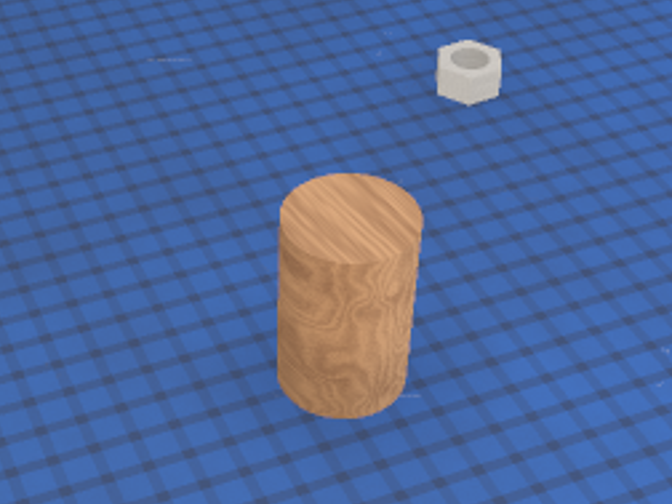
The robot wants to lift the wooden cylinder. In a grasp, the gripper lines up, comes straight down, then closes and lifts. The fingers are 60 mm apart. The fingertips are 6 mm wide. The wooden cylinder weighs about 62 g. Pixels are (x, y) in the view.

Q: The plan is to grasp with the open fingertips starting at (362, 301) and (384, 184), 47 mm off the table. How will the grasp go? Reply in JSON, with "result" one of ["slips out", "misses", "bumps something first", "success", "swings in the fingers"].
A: {"result": "bumps something first"}
